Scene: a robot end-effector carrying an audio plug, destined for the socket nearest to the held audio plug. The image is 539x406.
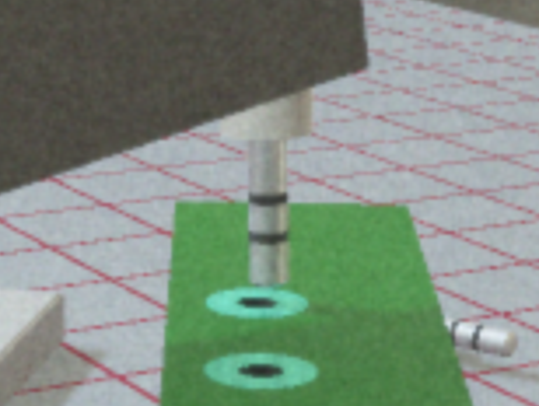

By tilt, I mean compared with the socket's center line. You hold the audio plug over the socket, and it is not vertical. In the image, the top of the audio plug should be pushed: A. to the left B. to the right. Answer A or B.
B
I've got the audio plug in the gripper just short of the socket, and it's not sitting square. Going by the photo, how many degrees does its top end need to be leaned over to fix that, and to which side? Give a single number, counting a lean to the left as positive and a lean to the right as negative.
-2°
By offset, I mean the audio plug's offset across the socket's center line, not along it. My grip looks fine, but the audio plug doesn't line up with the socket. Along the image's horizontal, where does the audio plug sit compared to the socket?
To the right of it.
